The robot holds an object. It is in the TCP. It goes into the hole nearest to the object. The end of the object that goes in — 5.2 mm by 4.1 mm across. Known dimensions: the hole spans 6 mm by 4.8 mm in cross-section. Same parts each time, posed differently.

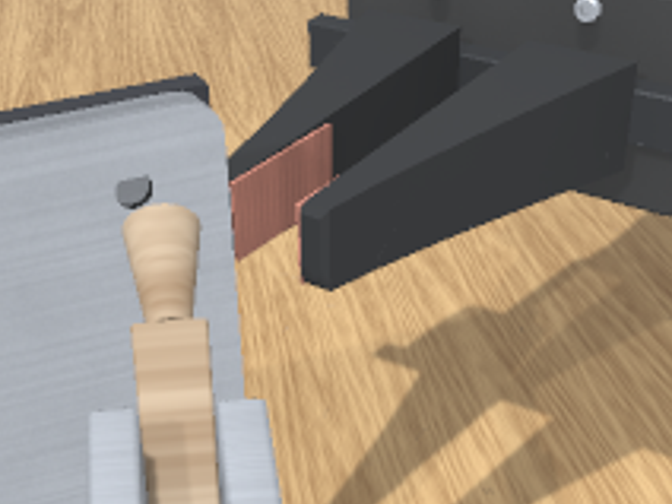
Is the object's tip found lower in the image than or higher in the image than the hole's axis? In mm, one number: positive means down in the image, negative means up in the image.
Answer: -1.3
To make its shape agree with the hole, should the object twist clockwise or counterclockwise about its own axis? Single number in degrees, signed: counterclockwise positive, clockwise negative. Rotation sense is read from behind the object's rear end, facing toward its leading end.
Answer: 0.0
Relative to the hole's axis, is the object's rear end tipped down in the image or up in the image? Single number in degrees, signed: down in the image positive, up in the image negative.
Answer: +11.8
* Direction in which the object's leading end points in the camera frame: [-0.05, -0.70, 0.72]
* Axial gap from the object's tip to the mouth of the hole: 12.3 mm

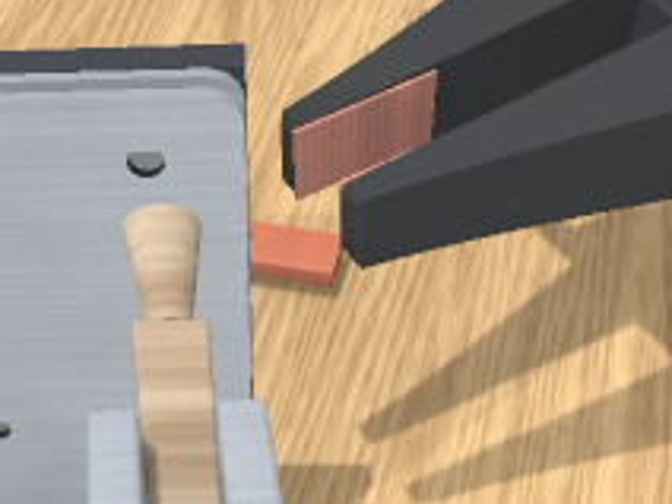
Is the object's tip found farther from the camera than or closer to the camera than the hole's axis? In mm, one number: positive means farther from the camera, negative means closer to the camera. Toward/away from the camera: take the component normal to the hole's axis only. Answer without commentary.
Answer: -2.4
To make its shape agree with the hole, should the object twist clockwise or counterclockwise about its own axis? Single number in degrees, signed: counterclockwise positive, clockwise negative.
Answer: +5.4
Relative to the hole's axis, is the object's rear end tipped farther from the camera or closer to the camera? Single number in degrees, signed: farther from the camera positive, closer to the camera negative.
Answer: -6.9
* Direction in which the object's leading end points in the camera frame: [-0.05, -0.70, 0.72]
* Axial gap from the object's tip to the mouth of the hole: 13.7 mm
